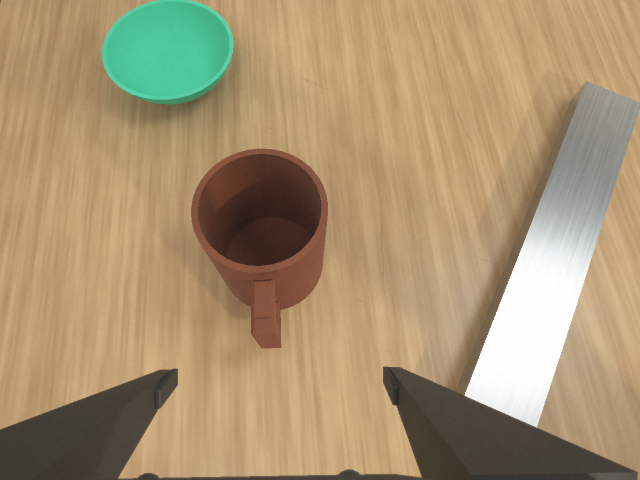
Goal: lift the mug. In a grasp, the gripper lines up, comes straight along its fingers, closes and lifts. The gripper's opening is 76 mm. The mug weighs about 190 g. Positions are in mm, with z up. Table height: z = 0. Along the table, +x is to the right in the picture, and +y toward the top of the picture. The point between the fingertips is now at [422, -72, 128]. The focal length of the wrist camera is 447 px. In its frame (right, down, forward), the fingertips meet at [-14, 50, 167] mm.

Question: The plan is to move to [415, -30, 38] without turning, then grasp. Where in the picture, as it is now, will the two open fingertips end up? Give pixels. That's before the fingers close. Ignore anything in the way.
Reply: [215, 314] and [343, 313]

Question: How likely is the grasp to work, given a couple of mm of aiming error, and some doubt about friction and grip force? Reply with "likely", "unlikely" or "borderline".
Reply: likely

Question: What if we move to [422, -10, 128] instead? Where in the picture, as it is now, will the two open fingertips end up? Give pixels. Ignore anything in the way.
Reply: [194, 223] and [375, 223]

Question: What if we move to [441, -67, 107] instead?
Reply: [239, 368] and [419, 366]

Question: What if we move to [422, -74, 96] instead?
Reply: [197, 386] and [371, 384]

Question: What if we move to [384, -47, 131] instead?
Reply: [82, 308] and [282, 306]
